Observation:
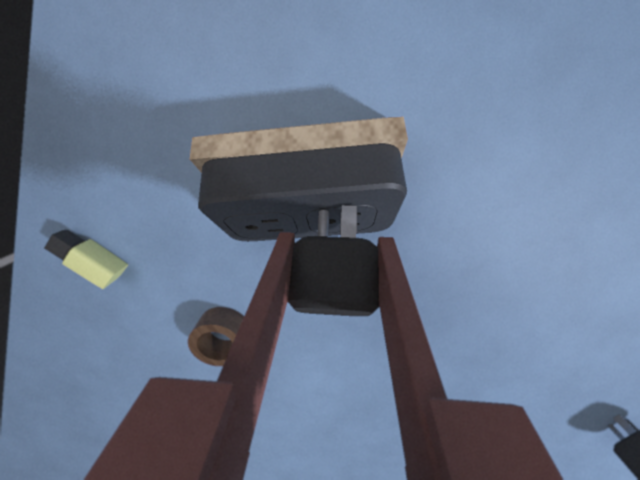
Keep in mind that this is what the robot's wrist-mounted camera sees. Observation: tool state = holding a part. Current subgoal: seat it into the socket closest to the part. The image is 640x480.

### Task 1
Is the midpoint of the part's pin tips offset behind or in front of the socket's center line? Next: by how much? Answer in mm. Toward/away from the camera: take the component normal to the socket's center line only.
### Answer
13 mm in front
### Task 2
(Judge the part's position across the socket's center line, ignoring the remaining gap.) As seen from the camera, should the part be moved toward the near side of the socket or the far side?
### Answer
far
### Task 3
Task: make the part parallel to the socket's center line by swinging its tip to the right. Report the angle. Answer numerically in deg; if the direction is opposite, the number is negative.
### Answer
-6
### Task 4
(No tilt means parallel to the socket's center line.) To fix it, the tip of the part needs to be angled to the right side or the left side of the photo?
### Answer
It needs to be angled to the left side.
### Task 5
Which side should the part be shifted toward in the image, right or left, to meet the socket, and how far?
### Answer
Right, 2 mm
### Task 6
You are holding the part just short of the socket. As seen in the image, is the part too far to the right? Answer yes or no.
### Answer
No
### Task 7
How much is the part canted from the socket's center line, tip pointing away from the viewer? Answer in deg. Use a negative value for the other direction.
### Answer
2
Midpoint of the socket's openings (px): [341, 220]
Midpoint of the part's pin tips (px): [337, 212]
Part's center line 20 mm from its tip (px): [335, 253]
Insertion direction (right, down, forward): [-0.05, -0.94, 0.33]
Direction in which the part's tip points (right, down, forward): [0.06, -0.93, 0.35]
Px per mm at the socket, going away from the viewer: 0.8
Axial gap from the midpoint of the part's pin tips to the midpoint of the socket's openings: 1 mm
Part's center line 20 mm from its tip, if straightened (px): [340, 254]
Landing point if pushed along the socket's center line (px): [336, 210]
